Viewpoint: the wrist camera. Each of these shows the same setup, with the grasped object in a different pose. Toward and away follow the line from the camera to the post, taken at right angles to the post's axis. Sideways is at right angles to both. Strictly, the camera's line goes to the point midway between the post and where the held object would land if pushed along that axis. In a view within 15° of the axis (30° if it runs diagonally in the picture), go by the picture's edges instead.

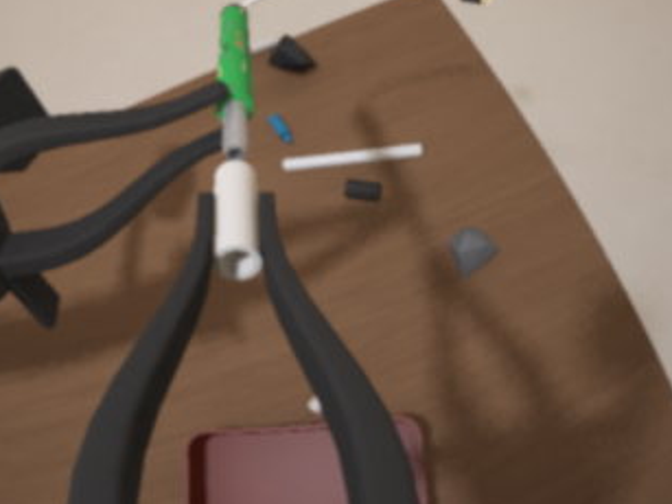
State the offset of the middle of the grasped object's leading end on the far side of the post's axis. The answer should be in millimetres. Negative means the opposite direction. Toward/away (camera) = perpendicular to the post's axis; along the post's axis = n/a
0.0

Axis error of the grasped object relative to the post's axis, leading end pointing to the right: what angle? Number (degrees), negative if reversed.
0

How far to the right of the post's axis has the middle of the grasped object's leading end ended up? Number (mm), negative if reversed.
0.0

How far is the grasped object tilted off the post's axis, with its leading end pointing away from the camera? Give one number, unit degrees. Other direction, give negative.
0
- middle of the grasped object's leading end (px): [235, 177]
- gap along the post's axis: 12.2 mm

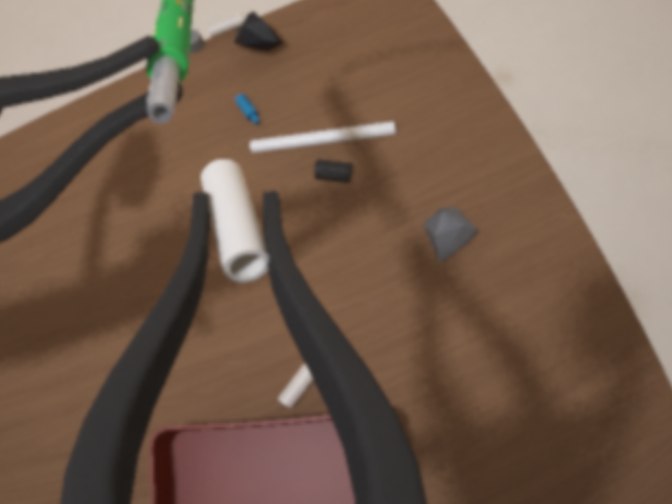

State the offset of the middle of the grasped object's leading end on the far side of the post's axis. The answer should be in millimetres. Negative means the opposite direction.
20.0

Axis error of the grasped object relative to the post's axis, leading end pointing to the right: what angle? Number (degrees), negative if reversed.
-9

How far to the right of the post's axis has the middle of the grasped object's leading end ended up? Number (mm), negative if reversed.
18.6

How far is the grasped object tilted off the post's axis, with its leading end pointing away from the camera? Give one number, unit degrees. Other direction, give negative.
-3
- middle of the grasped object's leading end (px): [221, 175]
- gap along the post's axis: 1.1 mm

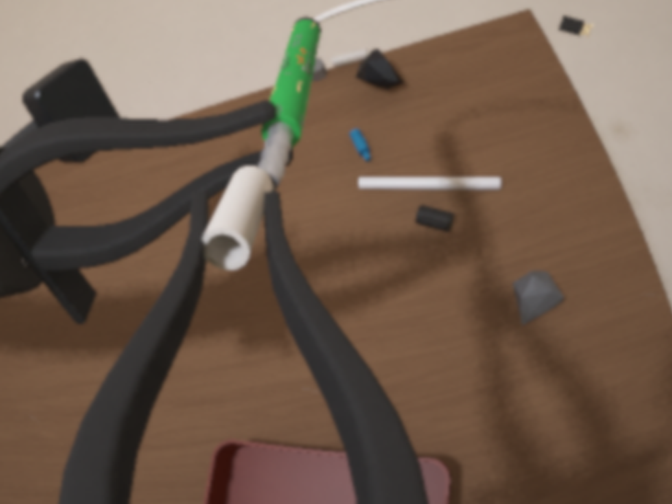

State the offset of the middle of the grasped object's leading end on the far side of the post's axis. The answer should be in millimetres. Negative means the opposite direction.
1.4

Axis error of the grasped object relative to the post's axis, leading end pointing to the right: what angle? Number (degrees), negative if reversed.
3

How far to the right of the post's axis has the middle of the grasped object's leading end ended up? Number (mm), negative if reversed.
-4.5

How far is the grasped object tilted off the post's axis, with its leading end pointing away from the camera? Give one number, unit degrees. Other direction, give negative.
10
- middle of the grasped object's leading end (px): [252, 184]
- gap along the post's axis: 1.2 mm

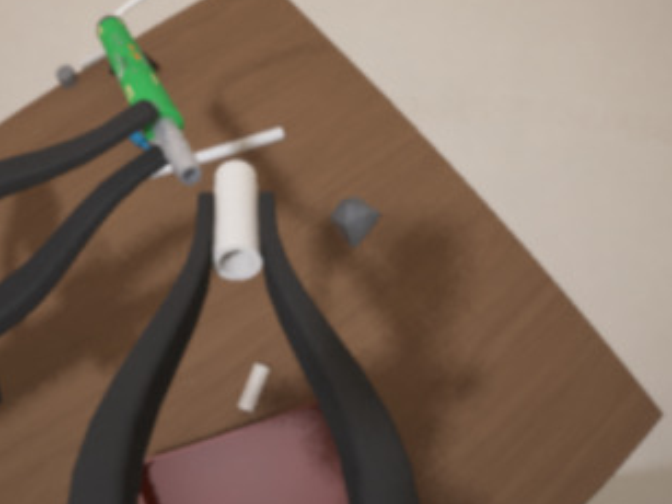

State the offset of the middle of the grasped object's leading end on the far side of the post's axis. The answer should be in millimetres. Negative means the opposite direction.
6.9

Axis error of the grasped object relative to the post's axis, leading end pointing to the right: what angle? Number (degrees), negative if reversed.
19

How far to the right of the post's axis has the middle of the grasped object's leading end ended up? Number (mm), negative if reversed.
11.1

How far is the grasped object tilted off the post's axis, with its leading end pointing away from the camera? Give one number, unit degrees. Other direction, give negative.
10
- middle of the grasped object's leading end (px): [235, 177]
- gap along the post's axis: 3.4 mm

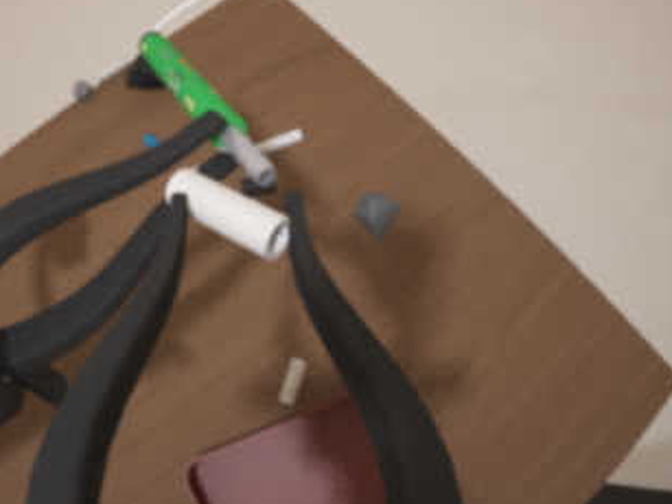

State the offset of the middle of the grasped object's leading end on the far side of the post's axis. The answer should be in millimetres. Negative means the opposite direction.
-20.4

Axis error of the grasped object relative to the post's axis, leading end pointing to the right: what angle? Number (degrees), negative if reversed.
-22

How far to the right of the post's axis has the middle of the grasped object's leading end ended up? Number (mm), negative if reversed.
-23.2
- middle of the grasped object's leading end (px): [180, 187]
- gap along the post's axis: 2.6 mm

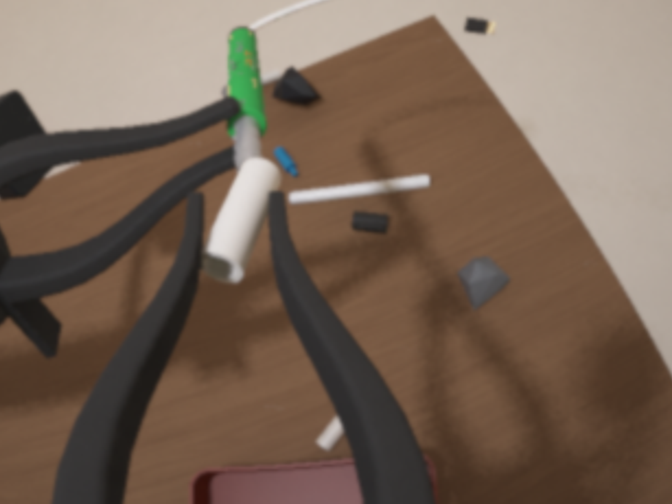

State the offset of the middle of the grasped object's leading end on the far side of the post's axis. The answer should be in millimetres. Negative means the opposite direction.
-0.7

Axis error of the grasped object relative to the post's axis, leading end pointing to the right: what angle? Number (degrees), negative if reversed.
20

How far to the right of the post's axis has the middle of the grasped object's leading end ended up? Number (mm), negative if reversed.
3.7

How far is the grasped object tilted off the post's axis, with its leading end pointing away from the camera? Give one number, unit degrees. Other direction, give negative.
-12
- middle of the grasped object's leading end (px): [261, 173]
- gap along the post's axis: 3.9 mm

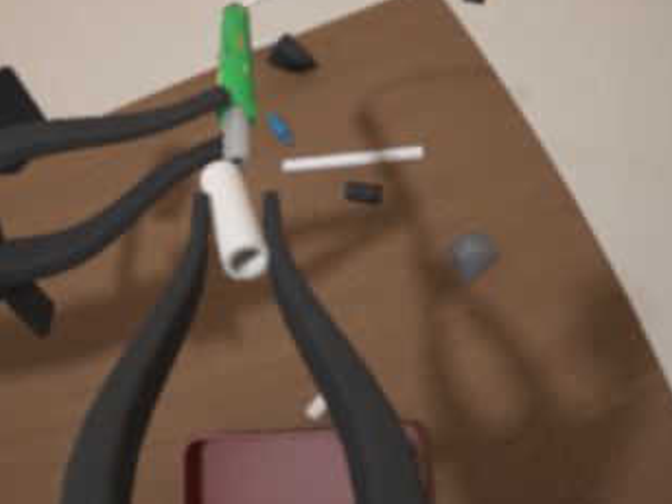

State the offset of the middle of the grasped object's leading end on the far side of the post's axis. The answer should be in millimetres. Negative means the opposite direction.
2.1

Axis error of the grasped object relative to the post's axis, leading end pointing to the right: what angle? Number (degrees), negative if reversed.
-11

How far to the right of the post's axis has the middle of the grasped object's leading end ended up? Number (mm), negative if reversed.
-5.0

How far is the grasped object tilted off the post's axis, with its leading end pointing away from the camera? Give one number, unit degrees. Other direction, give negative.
1
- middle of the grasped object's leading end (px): [220, 177]
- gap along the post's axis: 3.9 mm

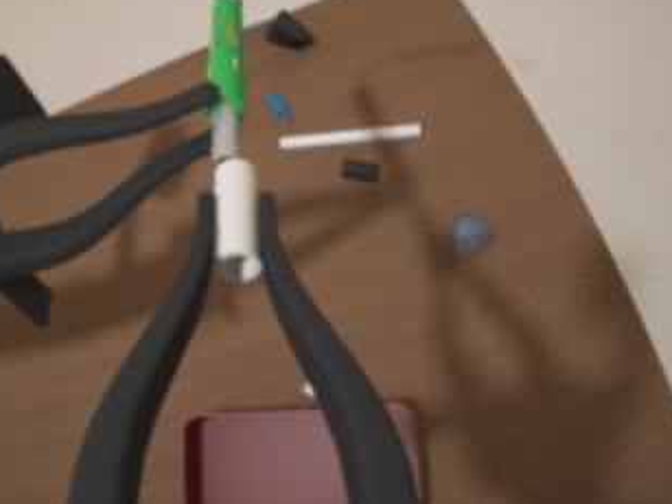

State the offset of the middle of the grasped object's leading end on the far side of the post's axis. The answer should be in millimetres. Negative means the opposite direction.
0.3

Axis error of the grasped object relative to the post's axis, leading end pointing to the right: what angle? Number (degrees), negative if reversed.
0

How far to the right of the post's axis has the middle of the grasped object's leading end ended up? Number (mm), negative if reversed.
3.3

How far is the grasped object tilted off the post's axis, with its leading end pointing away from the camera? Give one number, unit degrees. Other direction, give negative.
0
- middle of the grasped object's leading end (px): [235, 174]
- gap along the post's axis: 4.5 mm
